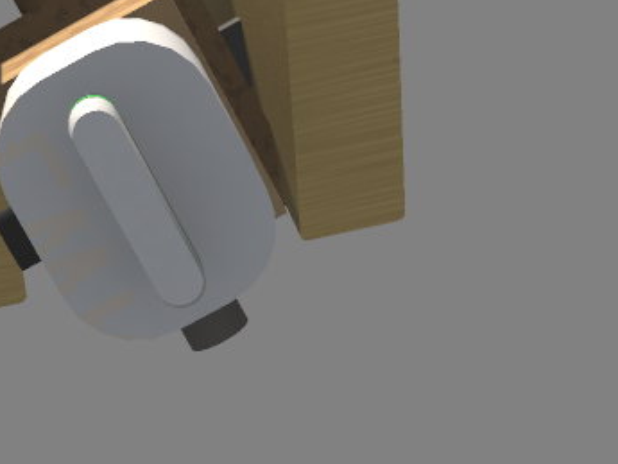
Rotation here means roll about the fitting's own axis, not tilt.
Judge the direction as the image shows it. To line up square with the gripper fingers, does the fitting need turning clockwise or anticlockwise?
clockwise
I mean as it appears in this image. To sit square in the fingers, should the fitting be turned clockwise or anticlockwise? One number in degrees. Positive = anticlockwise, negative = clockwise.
-18
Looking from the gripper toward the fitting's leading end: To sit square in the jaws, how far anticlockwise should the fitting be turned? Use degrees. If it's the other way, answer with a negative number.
18
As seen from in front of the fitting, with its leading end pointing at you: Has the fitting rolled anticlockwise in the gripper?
yes
